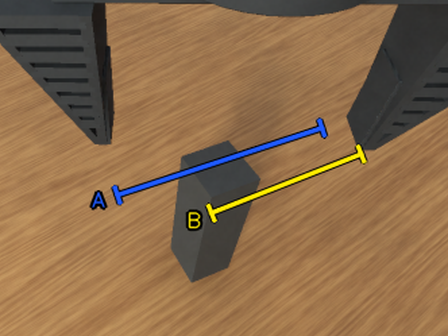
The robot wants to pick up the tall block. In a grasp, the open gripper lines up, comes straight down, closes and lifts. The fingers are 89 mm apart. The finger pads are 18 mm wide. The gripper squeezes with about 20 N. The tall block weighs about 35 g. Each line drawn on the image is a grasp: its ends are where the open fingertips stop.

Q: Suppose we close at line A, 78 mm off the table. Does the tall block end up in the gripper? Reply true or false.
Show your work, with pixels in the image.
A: Open fingertips: (117, 195) and (321, 128)
Way in: clear.
Between the pads: nothing. They close 8 mm short of it.
Answer: false
